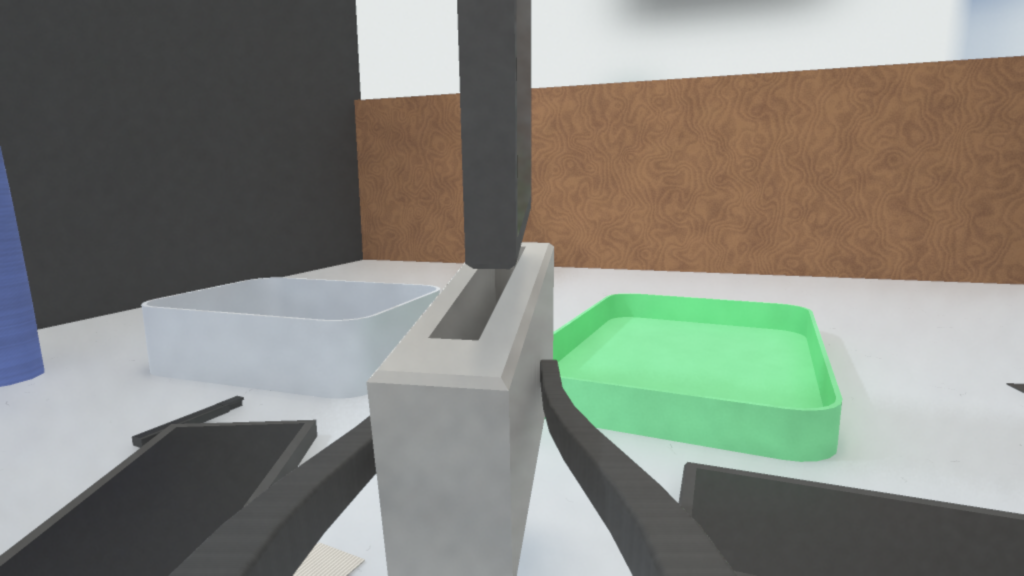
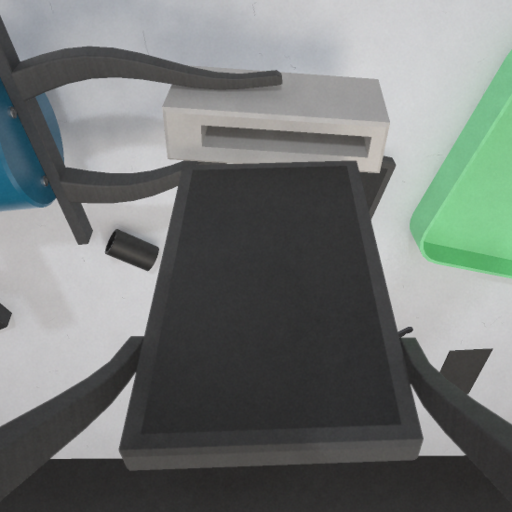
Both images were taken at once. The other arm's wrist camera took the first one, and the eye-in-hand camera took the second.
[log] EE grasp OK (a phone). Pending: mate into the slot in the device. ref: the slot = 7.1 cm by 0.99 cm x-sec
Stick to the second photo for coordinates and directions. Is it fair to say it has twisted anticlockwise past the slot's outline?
Yes

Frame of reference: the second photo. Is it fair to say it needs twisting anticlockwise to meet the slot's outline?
No

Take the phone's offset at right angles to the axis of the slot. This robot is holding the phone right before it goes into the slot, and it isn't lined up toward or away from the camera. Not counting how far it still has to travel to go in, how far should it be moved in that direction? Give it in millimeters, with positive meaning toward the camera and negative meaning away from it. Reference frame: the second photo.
+6 mm

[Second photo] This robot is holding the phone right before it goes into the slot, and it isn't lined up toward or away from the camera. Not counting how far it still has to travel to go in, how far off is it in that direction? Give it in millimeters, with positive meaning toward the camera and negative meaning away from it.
-6 mm

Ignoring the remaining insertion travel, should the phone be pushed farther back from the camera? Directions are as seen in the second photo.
No.

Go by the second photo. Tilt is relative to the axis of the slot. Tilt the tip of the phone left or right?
Right

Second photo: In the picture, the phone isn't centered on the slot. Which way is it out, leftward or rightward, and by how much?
Leftward, 6 mm
